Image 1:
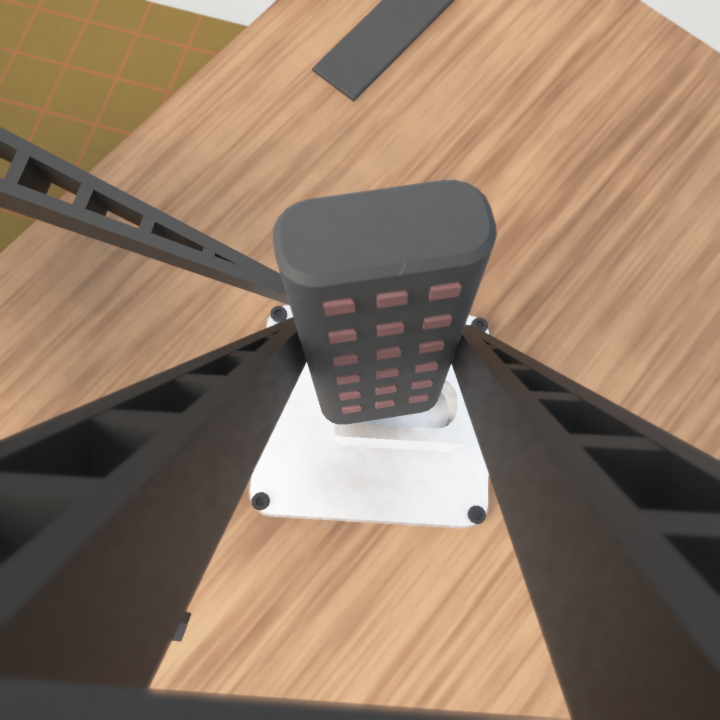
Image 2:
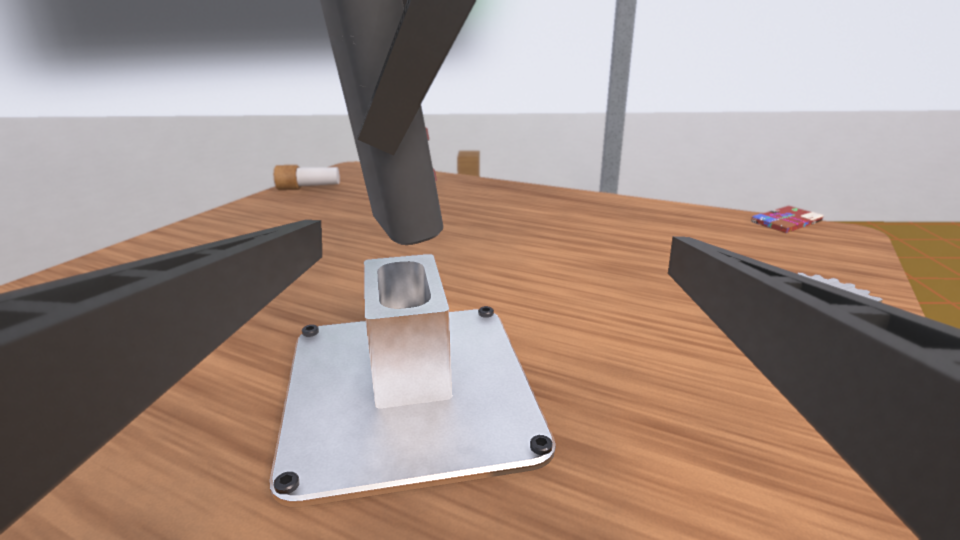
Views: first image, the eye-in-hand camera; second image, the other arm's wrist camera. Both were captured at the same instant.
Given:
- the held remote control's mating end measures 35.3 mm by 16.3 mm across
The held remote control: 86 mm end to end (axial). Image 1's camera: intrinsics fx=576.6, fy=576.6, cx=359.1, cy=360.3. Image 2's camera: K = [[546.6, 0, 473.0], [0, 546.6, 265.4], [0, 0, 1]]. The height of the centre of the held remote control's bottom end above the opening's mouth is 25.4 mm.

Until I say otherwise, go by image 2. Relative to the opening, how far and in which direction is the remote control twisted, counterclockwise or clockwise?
It's twisted 12° counterclockwise.
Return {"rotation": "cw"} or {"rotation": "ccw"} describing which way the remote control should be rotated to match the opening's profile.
{"rotation": "cw"}
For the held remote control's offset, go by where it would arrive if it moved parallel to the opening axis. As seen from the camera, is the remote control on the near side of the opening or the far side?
near
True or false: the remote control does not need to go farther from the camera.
False
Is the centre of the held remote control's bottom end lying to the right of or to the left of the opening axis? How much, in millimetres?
right, 3 mm
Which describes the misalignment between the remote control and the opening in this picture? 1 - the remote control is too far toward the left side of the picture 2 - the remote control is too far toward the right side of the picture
2
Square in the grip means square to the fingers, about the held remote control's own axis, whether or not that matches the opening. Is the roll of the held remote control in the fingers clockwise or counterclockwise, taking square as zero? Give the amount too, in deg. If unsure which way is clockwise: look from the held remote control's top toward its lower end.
counterclockwise, 12°
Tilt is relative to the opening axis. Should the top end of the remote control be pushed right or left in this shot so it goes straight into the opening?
Right.
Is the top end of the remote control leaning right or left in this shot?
Left.
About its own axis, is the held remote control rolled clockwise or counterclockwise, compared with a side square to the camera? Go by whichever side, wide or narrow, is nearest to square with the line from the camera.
counterclockwise
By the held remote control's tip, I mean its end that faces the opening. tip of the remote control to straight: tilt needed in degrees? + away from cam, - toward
-2°
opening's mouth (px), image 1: (403, 400)
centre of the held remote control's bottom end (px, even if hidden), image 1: (378, 393)
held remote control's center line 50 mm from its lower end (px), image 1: (381, 322)
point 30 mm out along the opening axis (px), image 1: (411, 384)
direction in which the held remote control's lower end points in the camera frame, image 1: [0.02, 0.36, 0.93]
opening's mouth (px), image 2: (402, 283)
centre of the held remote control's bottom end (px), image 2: (407, 223)
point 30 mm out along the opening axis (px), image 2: (396, 201)
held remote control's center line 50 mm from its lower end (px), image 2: (371, 58)
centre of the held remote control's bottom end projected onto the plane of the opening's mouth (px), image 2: (412, 294)
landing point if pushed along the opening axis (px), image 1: (376, 406)
